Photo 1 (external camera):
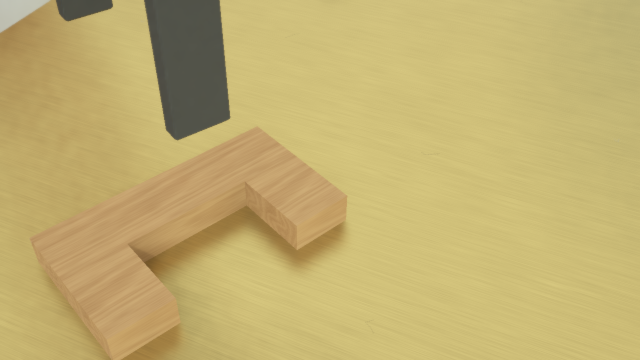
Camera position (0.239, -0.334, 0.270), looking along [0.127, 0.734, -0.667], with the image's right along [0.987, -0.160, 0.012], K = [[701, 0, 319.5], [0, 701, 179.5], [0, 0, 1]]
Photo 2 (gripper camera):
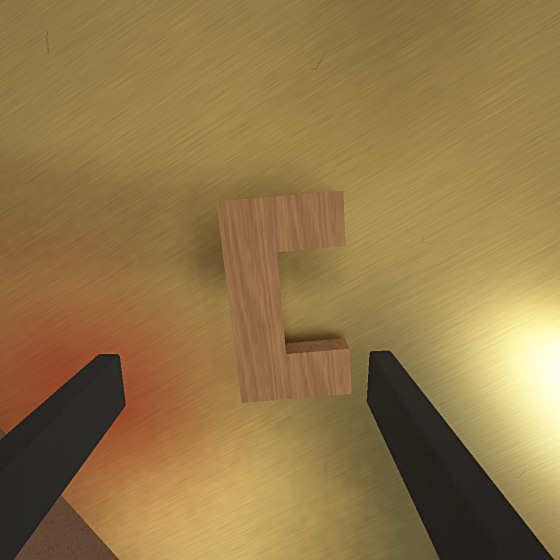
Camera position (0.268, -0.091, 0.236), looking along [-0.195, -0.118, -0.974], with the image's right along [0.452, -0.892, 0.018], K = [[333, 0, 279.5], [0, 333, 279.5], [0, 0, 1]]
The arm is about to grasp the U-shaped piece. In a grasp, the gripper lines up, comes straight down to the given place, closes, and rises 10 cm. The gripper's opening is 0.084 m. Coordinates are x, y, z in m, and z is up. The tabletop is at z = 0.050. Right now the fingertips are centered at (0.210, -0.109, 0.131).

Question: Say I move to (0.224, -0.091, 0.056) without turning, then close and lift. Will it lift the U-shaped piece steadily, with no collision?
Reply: Yes

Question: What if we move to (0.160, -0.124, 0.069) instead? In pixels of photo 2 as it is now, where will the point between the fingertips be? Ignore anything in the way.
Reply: (240, 403)
